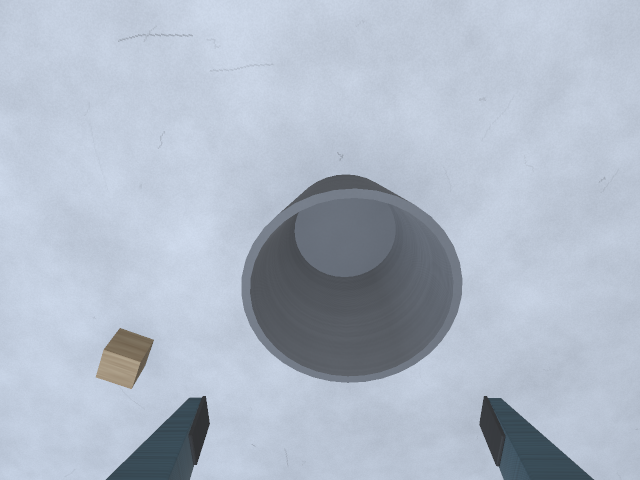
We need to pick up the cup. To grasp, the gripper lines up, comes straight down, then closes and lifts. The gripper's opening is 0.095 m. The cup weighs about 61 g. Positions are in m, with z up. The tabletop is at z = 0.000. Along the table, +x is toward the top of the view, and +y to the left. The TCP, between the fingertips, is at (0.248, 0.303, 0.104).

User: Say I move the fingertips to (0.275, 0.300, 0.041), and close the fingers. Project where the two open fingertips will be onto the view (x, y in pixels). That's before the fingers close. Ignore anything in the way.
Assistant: (243, 263) and (452, 262)

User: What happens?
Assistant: It's held firmly, and lifts cleanly.
